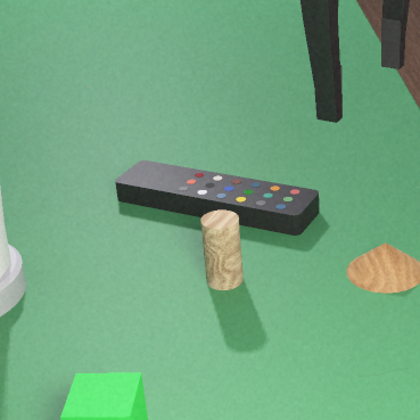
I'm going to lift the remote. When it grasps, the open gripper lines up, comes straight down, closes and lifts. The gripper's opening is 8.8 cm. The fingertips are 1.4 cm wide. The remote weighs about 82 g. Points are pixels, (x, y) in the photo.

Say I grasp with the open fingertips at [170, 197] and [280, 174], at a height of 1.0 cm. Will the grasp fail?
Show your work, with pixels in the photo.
Way in: a finger hits the remote at [170, 192].
Answer: Yes.
